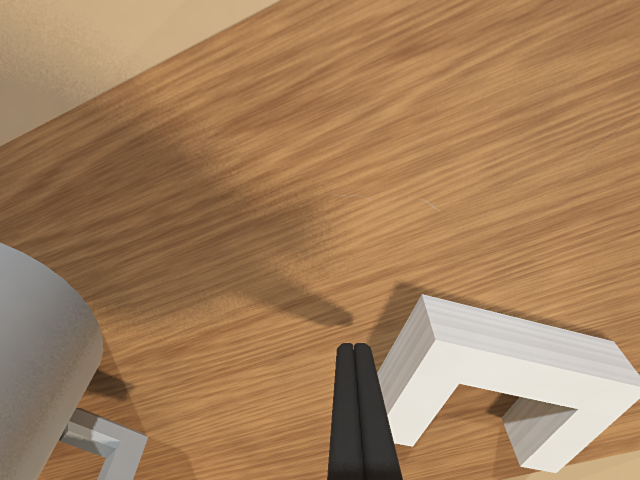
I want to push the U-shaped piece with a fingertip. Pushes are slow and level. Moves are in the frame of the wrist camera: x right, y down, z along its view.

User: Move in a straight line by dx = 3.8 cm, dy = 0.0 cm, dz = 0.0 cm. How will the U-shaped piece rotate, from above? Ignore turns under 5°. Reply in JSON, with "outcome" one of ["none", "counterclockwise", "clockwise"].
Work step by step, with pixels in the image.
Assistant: The push goes from [353, 348] to [463, 348].
In the image, it goes mostly right.
The center of mass is at [501, 380].
The push's line passes above the center of mass.
Pushing right, above the center of mass, turns it clockwise.
Answer: {"outcome": "clockwise"}

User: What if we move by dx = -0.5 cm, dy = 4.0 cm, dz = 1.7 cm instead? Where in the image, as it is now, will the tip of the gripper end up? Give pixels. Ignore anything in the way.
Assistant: [336, 441]

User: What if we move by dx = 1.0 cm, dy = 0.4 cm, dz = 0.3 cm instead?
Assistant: [382, 356]

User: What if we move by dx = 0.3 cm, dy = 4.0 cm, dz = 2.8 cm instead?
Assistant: [355, 429]

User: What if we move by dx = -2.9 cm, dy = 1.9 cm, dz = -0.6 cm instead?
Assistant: [268, 408]
